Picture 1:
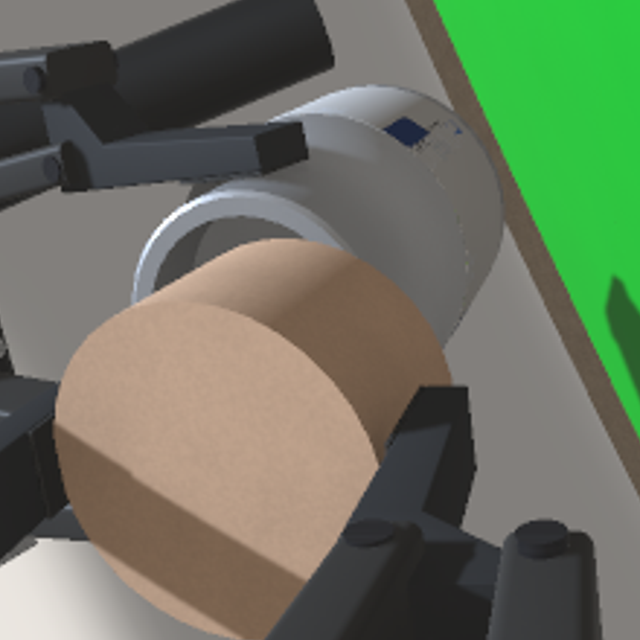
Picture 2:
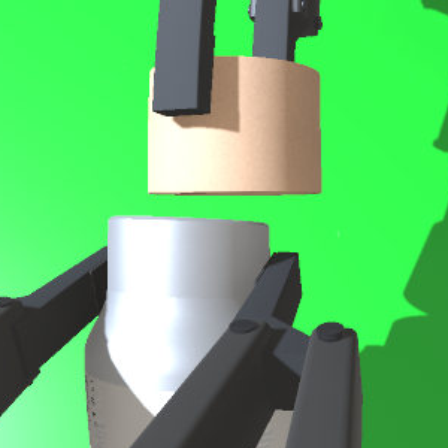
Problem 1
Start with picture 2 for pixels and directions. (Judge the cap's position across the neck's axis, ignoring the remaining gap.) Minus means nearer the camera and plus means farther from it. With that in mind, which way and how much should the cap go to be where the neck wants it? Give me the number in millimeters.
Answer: -5 mm

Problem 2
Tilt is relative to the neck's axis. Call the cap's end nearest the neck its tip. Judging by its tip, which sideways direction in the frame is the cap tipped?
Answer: Right

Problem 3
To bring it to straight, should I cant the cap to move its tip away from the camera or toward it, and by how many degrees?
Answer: Tip toward the camera, 4°

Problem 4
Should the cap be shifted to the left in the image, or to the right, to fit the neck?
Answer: It should be shifted to the left.

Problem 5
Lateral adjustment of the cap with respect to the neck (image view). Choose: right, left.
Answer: Left

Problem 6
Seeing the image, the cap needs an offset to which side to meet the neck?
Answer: The left
